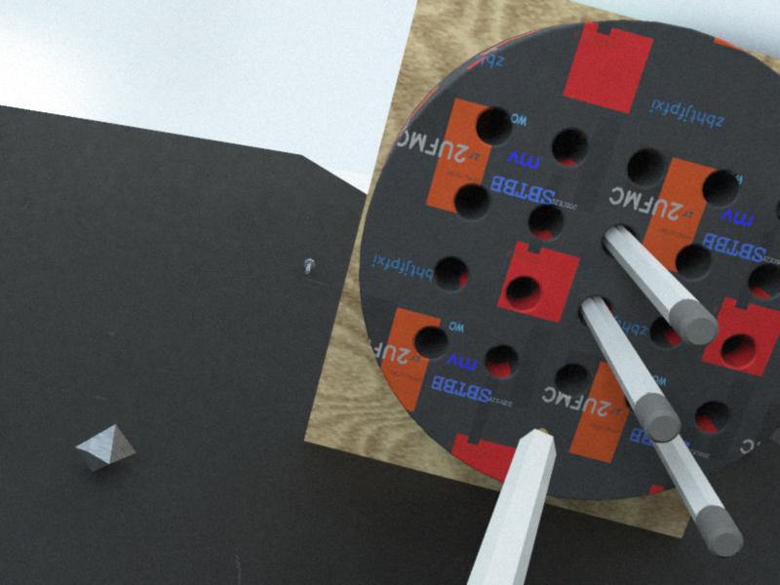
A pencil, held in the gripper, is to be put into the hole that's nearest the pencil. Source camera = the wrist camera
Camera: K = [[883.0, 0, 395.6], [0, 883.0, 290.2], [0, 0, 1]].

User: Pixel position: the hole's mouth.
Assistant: [523, 294]

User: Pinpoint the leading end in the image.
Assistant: [543, 429]

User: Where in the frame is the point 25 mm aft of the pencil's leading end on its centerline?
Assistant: [529, 474]

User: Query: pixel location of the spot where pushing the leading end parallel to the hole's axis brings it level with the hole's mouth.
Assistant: [511, 315]

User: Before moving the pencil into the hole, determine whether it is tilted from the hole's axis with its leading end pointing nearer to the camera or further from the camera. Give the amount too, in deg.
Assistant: 7.4 degrees further

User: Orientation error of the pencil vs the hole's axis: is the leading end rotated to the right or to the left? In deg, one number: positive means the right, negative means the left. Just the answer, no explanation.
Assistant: 11.5

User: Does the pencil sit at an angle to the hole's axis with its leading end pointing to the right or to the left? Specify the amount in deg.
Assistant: 11.5 degrees right

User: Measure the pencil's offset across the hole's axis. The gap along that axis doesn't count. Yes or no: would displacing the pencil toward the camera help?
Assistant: Yes

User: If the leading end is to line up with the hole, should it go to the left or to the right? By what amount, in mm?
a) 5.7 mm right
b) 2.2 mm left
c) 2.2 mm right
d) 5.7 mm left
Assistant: a

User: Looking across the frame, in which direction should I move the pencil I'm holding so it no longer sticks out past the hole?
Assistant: To the right.
